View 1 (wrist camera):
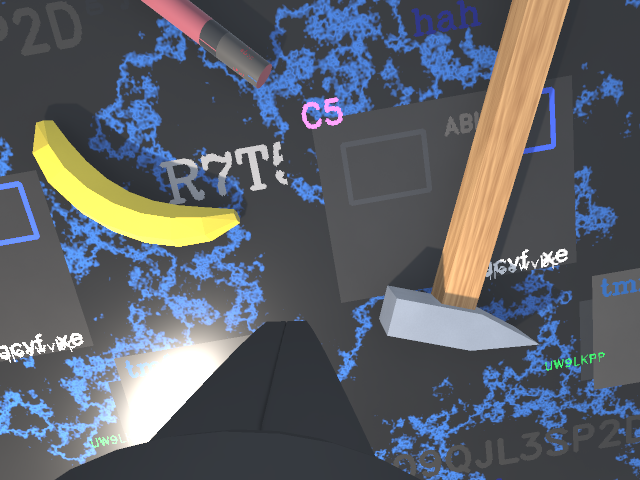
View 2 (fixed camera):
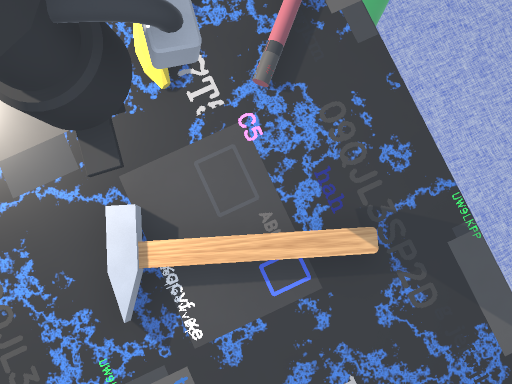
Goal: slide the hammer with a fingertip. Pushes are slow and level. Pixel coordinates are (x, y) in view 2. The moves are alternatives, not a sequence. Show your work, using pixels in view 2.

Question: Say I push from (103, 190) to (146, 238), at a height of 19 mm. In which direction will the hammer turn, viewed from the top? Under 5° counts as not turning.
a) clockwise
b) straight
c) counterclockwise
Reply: Center of mass: (141, 251)
Looking along the push, its line passes 12 mm left of the center of mass.
Pushing on the left turns it clockwise.
Answer: a

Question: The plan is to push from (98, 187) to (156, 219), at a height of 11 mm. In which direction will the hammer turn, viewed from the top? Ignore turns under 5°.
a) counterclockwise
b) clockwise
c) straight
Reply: Center of mass: (141, 251)
Looking along the push, its line passes 30 mm left of the center of mass.
Pushing on the left turns it clockwise.
Answer: b
